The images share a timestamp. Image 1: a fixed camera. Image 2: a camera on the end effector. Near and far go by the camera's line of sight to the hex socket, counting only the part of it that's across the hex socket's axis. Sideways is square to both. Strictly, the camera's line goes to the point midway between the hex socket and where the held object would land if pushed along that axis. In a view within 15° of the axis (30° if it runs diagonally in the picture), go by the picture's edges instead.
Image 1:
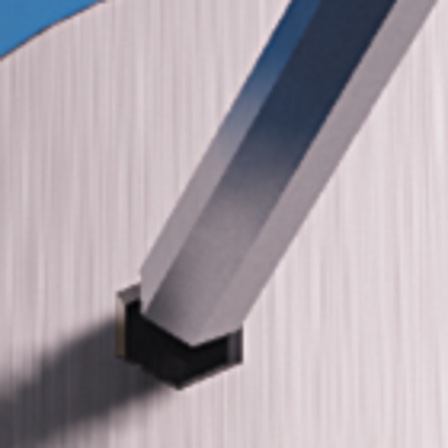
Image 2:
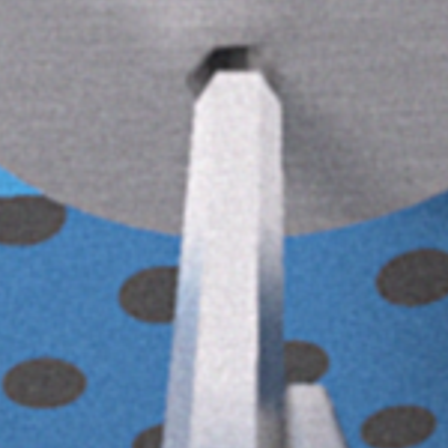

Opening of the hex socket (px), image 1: [178, 327]
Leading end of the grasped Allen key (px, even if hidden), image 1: [187, 303]
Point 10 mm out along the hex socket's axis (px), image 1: [198, 267]
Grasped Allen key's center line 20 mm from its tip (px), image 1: [271, 158]
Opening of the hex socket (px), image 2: [235, 79]
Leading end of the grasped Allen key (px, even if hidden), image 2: [238, 102]
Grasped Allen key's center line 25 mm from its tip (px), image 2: [233, 231]
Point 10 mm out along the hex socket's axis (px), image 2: [242, 136]
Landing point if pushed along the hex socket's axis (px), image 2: [235, 79]
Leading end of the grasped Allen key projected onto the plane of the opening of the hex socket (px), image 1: [178, 327]

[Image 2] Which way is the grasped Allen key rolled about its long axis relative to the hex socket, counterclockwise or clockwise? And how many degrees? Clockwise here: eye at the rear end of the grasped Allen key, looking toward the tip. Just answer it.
1.6 degrees counterclockwise

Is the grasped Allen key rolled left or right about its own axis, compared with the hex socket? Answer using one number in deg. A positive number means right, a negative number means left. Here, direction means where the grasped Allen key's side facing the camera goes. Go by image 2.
-1.6

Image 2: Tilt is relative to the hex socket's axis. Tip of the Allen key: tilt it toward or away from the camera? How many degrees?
Toward, 11.0°

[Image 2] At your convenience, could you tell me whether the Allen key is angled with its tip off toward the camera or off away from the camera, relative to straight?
Away

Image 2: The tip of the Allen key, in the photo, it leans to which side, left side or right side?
right

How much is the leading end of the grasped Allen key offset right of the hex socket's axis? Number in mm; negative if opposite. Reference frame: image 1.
0.0

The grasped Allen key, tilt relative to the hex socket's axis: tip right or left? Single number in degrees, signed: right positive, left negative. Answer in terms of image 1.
-8.0

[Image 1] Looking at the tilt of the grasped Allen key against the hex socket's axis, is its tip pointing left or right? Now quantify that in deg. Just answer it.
8.0 degrees left
